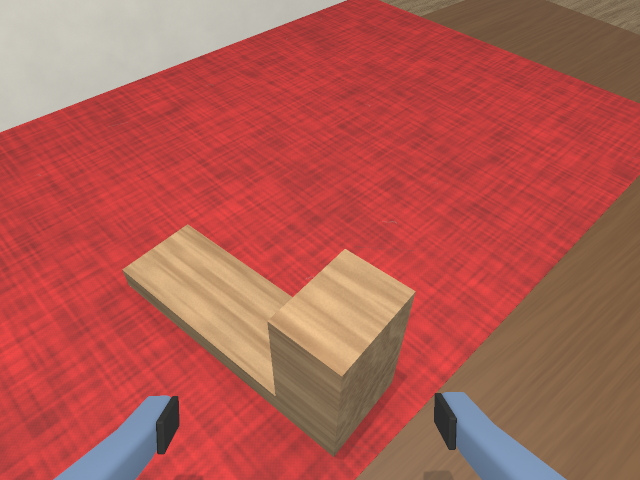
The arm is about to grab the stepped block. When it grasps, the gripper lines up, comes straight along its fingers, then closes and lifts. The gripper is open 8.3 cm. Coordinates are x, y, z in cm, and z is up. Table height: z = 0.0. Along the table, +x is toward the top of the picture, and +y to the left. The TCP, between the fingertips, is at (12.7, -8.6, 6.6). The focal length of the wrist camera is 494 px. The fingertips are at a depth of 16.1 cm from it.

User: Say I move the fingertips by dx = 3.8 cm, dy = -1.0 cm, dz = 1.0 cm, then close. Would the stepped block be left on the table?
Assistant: Yes

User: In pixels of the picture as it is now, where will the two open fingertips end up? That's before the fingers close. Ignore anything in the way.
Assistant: (222, 298) and (449, 296)

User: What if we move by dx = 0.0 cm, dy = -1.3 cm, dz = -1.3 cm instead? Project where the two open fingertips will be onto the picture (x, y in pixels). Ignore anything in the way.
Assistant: (224, 426) and (464, 423)

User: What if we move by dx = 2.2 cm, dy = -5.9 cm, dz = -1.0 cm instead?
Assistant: (354, 366) and (575, 364)
